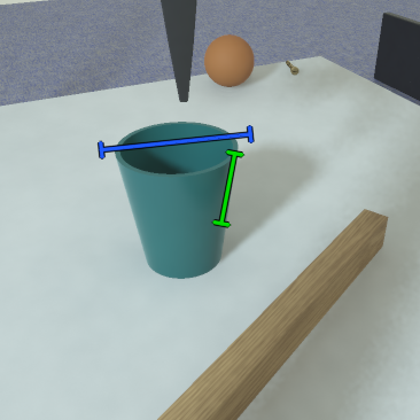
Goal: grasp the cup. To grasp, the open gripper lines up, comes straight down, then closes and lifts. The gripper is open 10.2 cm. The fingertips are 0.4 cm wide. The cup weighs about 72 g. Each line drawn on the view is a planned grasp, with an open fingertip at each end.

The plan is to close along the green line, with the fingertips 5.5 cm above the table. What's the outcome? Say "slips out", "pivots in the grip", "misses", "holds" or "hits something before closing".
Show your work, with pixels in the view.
Open fingertips: (221, 223) and (234, 153)
Way in: clear.
The fingers overlap it by 3.8 cm from their tips.
They meet a corner or a slope.
That's too steep for friction to hold.
Answer: slips out
